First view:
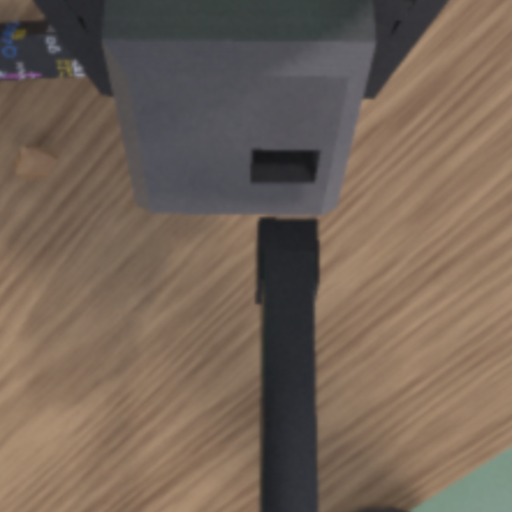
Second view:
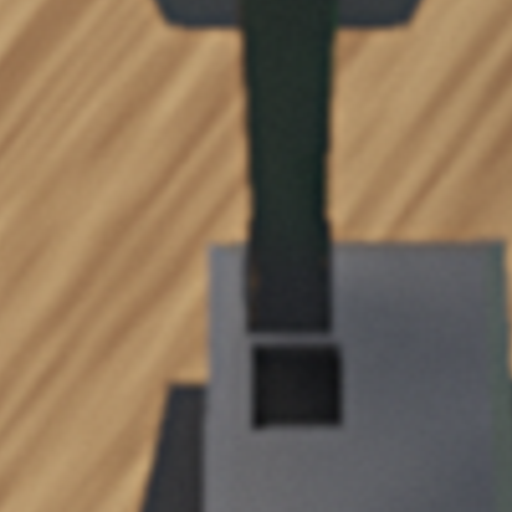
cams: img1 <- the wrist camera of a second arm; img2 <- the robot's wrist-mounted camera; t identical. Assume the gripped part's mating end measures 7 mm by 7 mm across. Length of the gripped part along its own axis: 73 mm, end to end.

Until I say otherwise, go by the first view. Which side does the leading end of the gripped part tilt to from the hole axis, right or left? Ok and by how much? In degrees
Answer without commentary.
right, 1°
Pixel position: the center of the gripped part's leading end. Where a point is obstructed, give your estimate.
[286, 231]
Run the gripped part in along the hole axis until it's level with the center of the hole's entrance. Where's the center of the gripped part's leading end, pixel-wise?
[285, 191]
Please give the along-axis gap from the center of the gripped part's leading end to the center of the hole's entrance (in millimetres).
5.5 mm
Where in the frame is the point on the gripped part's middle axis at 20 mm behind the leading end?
[286, 391]
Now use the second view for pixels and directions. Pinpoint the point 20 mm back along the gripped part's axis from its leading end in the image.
[288, 198]
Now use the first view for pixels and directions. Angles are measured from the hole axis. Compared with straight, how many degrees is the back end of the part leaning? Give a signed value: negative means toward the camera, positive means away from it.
-3°
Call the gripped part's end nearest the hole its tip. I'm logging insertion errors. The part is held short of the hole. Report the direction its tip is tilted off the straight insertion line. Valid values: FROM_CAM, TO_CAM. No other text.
FROM_CAM
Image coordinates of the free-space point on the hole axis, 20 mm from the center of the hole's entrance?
[286, 329]
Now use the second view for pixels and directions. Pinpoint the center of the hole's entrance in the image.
[296, 385]
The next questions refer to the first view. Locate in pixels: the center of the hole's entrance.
[284, 167]
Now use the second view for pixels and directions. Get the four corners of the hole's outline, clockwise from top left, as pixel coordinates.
[250, 343], [341, 342], [343, 427], [250, 428]
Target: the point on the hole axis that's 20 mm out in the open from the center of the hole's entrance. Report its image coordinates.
[293, 289]
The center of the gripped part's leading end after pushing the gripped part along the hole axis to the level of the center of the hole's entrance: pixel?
[289, 322]
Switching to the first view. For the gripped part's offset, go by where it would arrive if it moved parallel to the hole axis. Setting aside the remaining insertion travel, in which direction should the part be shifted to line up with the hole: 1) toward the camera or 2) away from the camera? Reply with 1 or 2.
1
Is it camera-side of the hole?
No.
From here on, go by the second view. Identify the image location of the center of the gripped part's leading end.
[288, 296]
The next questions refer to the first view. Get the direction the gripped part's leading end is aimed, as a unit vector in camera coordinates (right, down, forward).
[0.03, -0.89, 0.46]
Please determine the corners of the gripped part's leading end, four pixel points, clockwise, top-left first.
[257, 216], [318, 217], [313, 245], [256, 244]
